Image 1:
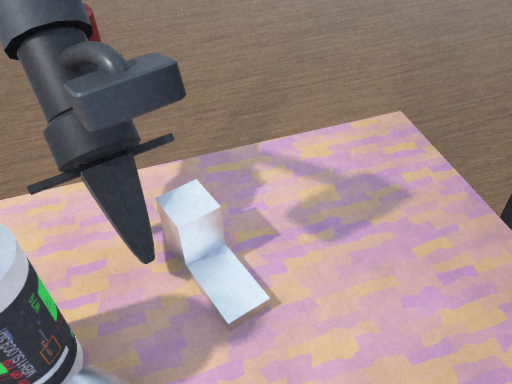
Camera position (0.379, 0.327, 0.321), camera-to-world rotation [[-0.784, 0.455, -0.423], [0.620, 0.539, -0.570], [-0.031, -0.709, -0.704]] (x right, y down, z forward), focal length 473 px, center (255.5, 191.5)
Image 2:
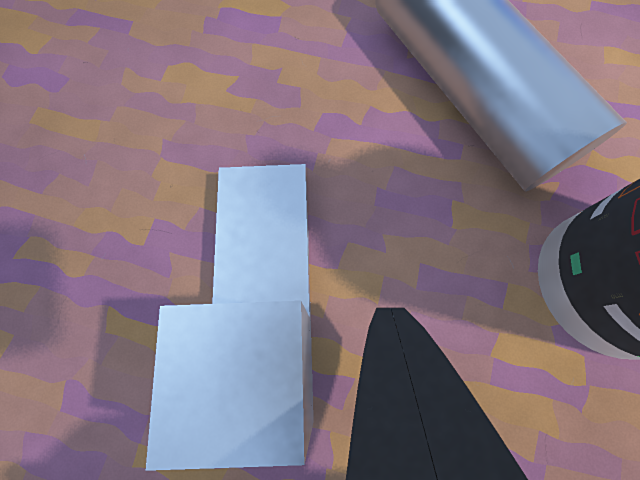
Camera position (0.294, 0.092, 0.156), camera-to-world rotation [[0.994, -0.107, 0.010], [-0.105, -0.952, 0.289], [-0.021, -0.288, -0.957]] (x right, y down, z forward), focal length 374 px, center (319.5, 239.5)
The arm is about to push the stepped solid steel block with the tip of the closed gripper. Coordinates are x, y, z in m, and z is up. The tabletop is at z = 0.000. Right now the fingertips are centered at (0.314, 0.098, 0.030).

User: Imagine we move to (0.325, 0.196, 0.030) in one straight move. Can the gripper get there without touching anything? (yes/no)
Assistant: yes
